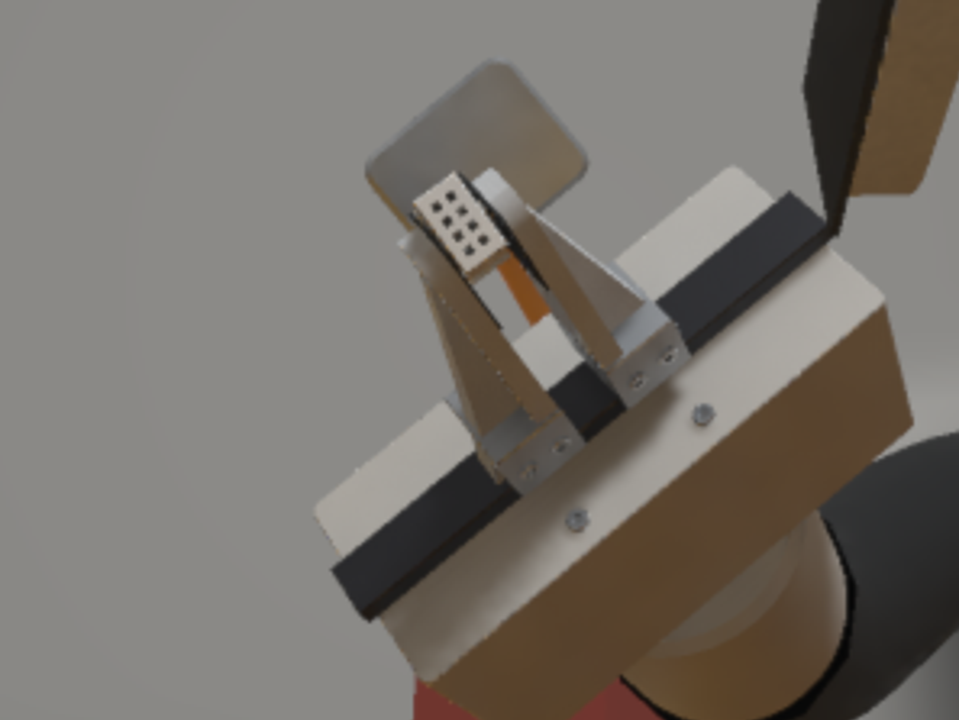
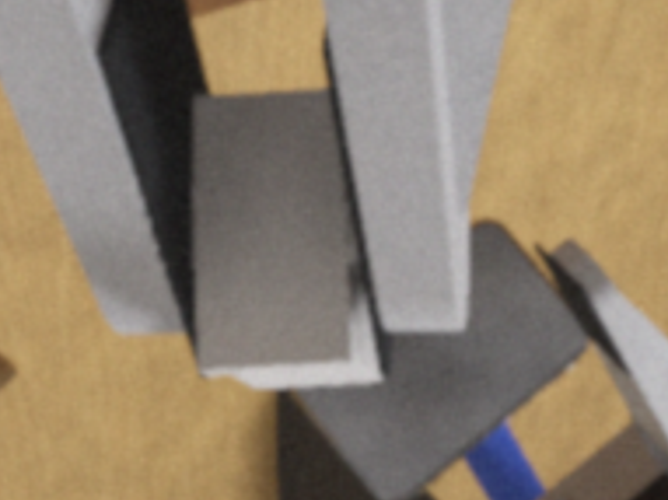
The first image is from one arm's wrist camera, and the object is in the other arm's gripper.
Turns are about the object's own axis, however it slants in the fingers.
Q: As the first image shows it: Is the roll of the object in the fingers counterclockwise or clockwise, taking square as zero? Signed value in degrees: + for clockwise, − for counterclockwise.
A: 3
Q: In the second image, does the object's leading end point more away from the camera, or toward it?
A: Away
